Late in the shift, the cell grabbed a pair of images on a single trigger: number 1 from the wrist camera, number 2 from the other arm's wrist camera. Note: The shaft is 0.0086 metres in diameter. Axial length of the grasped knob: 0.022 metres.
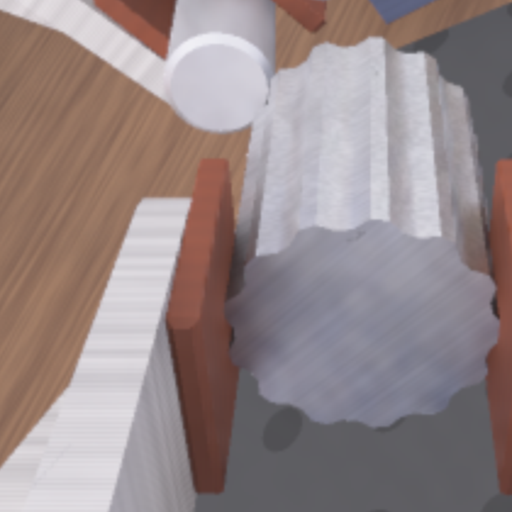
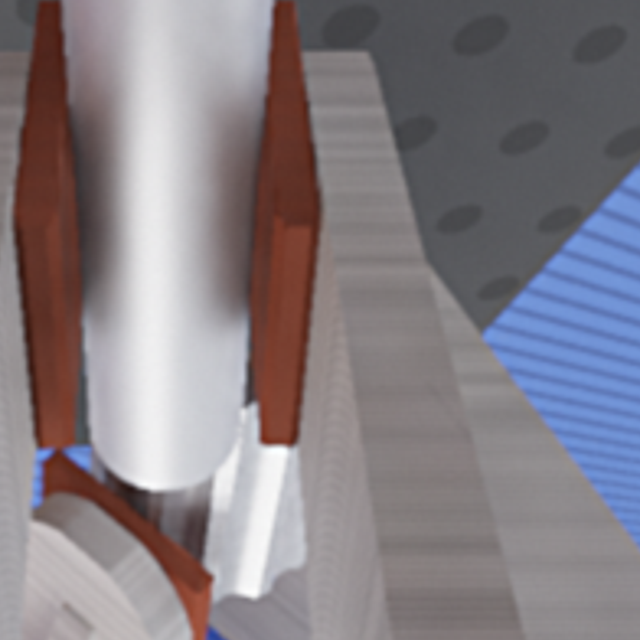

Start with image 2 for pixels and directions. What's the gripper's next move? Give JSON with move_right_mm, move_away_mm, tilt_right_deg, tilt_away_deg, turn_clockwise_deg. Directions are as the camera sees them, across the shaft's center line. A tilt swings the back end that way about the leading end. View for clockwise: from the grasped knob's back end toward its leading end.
{"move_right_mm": -3.9, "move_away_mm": -11.2, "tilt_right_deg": 3, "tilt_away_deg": 2, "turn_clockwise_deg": 0}
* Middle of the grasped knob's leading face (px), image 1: [363, 140]
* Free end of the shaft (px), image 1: [219, 88]
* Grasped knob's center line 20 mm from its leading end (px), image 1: [363, 306]
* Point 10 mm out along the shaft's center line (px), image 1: [213, 157]
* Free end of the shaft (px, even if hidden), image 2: [165, 429]
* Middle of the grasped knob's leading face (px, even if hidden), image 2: [234, 298]
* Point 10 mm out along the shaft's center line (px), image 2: [165, 520]
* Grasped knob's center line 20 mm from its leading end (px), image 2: [209, 478]
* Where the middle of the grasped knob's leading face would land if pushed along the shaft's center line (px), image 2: [235, 284]
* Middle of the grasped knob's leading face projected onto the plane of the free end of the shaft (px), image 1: [362, 131]
